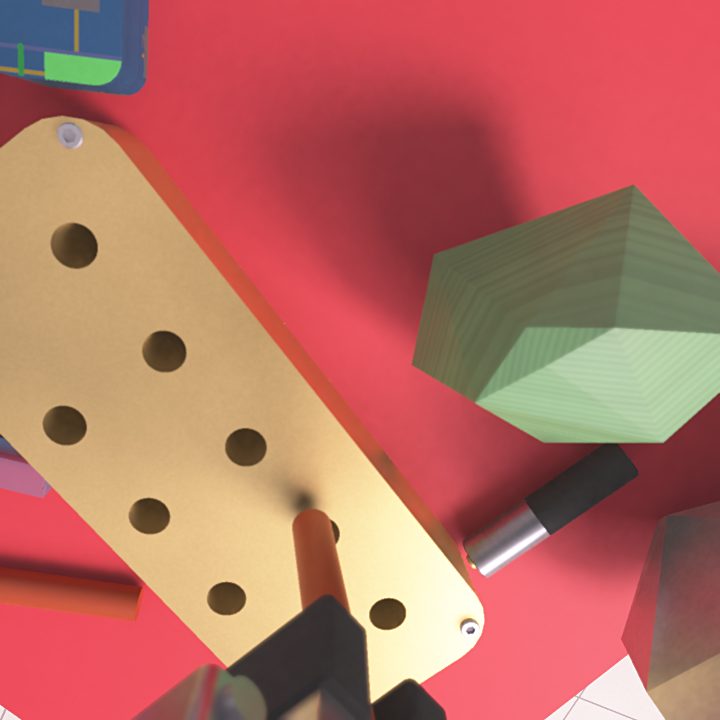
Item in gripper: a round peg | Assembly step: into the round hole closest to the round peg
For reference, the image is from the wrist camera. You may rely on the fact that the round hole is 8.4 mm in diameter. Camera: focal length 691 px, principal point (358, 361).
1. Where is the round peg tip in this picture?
(311, 526)
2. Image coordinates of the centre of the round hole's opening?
(320, 534)
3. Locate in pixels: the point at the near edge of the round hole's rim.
(319, 516)
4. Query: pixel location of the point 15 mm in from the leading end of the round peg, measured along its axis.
(319, 570)
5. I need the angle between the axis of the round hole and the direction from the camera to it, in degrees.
30 degrees
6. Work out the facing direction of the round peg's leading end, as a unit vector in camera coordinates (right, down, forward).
[-0.16, -0.32, 0.94]
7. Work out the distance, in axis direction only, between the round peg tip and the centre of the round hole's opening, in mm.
4.0 mm
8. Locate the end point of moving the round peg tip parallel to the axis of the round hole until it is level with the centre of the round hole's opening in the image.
(311, 516)
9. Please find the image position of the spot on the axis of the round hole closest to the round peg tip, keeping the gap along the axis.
(320, 544)
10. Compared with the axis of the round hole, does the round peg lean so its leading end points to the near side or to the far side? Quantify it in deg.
near side, 3 degrees
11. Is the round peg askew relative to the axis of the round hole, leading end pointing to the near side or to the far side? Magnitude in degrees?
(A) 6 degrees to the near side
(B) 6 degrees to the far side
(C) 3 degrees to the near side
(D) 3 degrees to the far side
C
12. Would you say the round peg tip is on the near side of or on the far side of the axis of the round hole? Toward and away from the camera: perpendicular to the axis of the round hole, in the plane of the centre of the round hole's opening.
near side
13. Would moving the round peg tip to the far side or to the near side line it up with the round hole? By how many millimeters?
far side, 4.3 mm
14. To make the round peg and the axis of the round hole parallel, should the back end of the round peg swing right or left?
left
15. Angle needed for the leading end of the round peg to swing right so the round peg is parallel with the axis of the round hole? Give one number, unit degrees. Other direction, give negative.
5
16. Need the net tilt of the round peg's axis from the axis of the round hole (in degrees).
6 degrees
